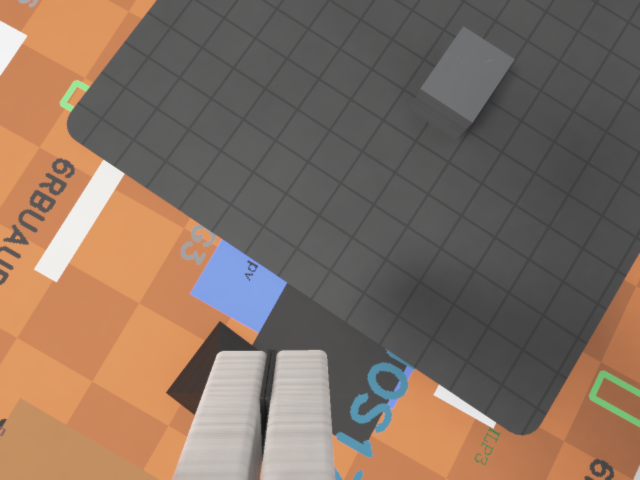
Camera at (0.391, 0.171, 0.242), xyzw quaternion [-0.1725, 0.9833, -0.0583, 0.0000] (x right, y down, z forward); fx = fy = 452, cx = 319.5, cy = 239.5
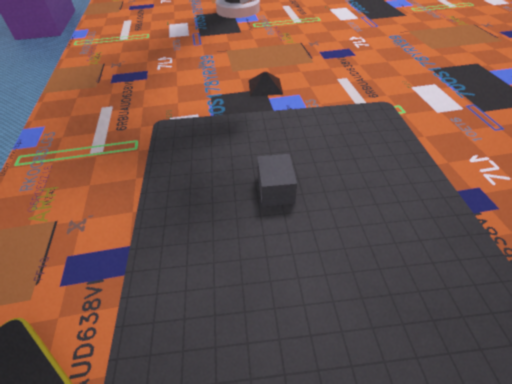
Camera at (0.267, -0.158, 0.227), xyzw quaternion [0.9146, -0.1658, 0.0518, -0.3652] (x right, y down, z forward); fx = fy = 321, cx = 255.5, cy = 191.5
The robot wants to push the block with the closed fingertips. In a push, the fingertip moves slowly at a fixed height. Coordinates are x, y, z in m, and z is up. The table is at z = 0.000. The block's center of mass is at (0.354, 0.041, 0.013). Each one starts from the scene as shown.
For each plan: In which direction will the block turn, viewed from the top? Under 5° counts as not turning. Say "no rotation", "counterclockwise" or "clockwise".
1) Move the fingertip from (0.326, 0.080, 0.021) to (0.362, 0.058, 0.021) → clockwise
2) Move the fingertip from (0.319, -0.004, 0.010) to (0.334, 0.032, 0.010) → clockwise
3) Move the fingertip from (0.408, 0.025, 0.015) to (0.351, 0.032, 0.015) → clockwise
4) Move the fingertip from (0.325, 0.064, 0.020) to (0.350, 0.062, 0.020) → clockwise
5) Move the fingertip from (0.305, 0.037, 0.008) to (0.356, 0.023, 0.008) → counterclockwise
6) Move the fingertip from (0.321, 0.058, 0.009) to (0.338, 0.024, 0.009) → counterclockwise
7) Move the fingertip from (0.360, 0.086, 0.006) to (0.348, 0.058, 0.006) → counterclockwise
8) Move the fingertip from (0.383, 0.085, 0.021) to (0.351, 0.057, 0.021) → counterclockwise
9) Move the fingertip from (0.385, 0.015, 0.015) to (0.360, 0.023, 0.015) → clockwise
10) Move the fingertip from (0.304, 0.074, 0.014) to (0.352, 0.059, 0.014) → clockwise
